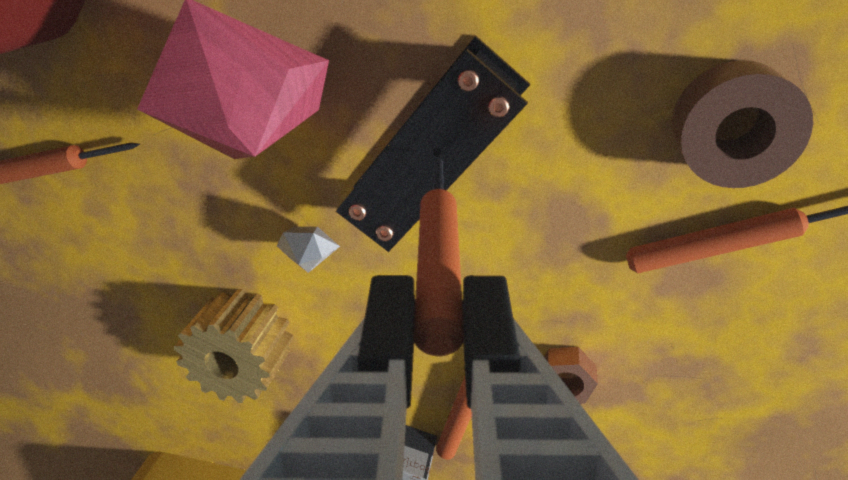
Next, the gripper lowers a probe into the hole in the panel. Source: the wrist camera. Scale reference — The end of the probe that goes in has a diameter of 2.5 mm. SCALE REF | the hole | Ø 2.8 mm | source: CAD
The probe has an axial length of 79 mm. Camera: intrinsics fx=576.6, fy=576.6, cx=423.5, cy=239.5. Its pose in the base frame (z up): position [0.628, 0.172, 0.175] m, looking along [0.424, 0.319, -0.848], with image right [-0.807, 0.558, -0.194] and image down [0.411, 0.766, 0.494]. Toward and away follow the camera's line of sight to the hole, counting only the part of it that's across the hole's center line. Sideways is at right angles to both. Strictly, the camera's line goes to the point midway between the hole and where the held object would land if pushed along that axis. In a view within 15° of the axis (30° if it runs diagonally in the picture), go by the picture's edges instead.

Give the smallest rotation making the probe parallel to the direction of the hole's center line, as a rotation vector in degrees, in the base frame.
[7, 8, 0]
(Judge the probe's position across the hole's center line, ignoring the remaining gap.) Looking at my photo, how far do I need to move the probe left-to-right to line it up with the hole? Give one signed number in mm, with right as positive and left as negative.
-1.1 mm
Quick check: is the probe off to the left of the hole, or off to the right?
It's off to the right.
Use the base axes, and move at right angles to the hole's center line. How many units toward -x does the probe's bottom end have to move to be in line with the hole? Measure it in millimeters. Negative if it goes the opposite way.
-1.0
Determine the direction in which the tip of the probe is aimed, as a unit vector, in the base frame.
[0.13, -0.11, -0.98]
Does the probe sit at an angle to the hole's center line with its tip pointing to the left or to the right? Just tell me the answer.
left
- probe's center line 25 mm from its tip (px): [438, 198]
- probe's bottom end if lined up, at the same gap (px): [434, 157]
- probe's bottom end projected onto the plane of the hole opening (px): [440, 152]
